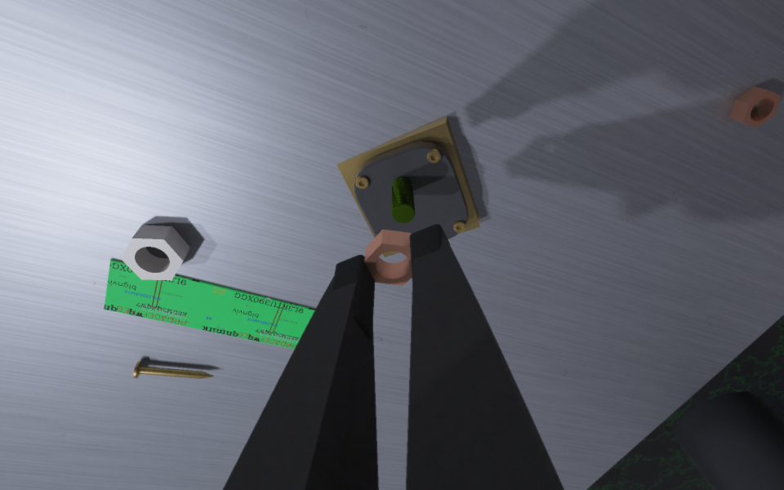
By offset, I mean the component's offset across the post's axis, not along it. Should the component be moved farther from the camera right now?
Yes
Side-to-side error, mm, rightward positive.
-3.4 mm
